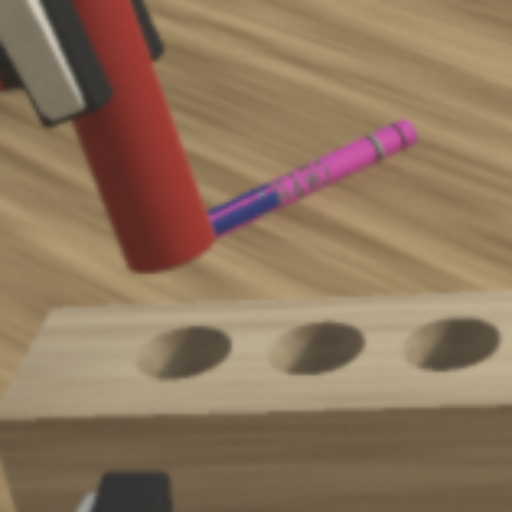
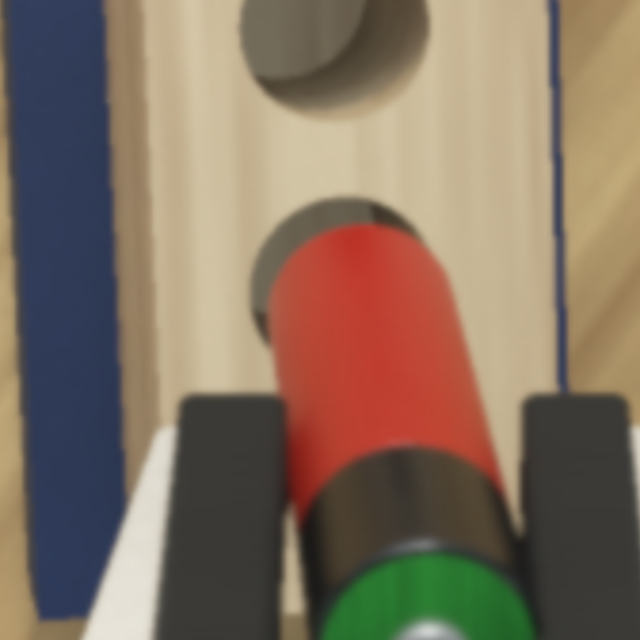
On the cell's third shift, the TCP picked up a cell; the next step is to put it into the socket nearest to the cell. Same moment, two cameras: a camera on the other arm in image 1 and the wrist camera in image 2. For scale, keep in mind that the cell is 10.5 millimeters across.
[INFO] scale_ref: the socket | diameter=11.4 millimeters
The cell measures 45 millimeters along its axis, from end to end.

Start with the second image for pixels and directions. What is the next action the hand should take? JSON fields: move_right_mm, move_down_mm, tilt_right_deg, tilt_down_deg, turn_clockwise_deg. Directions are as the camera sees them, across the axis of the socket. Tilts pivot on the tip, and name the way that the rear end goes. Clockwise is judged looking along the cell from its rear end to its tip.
{"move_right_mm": 1.0, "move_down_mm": 1.0, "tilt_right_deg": 5, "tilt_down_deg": -10, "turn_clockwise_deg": 0}
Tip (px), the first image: [172, 254]
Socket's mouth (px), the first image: [183, 352]
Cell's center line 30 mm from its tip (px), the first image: [79, 5]
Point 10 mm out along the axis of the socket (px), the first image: [166, 278]
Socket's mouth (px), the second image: [344, 291]
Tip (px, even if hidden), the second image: [361, 311]
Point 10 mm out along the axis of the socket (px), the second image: [371, 320]
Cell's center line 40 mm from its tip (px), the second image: [420, 615]
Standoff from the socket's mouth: 12.5 mm
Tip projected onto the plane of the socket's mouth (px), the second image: [327, 275]
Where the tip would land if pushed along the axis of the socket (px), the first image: [193, 347]
